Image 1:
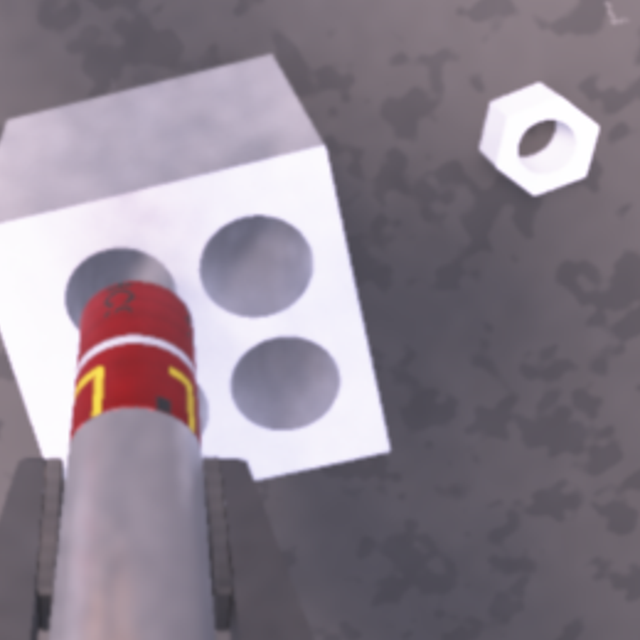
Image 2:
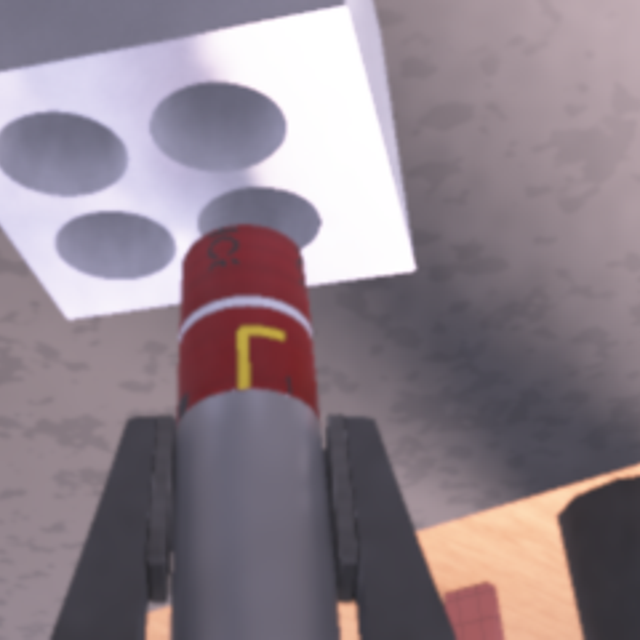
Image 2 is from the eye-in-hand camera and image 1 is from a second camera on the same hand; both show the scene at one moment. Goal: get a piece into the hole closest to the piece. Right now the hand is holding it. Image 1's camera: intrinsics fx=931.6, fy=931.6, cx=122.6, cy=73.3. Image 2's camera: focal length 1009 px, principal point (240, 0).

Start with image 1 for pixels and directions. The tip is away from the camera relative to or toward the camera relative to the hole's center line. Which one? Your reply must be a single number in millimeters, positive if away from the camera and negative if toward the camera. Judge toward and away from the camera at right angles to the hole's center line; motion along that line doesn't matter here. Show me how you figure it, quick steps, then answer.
Image 1: tip at (136, 325), hole at (120, 299)
Image 2: tip at (243, 265), hole at (259, 224)
Let g be the gap along the axis, d the offset away from image 1's camera, and s the offset to the right in image 1
s ≈ 2.6 mm
In image 1 it looks 4.1 mm out along the axis: 0.5 g + 0.86 d - 0.01 s = 4.1
In image 2 it looks 5.9 mm out along the axis: 0.82 g - 0.57 d - 0.01 s = 5.9
Solving: g = 7.5 mm, d = 0.4 mm
Final answer: +0.4
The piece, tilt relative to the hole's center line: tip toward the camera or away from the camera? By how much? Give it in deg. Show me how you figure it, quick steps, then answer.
If it were straight, the piece would be seen about 32° from end-on
It's seen about 40° from end-on
Its rear end leans 40 - 32 = 8° away from the camera, so its tip points toward the camera
Final answer: toward, 8°
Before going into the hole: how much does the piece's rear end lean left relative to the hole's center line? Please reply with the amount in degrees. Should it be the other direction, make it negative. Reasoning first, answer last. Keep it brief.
Tip at (136, 325)
30 mm back along its center line: (134, 476)
If it were straight, that would be at (139, 451)
The difference has a component of 5.7 px left
At about 7.64 px/mm, that's 5.7 / 7.64 = 0.7 mm
Its rear end leans asin(0.7 / 30) = 1° that way, so its tip points right
Final answer: +1
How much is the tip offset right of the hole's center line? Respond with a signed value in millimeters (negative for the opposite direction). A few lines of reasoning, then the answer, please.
Tip at (136, 325), hole at (120, 299)
Gap along the axis ≈ 7.5 mm
Pushed straight in, it lands at (136, 301)
Its miss has a component of 15.2 px right
Scale that way ≈ 5.93 px/mm
Offset = 15.2 / 5.93 = 2.6 mm
Final answer: +2.6
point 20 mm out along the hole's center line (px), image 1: (120, 369)
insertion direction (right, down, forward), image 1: [0.00, -0.29, 0.96]
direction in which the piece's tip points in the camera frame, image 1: [0.02, -0.42, 0.91]
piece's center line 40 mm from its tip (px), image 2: (252, 536)
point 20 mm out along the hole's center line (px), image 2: (261, 345)
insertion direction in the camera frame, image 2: [0.00, -0.67, 0.74]
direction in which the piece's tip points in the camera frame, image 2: [-0.02, -0.56, 0.83]
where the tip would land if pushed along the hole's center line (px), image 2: (242, 223)
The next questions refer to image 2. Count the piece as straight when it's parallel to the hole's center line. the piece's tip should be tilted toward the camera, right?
yes
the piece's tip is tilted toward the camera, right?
no
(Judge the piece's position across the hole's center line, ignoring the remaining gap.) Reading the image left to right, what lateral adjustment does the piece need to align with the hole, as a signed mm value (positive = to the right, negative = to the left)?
+2.6 mm
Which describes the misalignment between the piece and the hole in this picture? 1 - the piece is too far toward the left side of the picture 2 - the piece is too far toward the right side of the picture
1
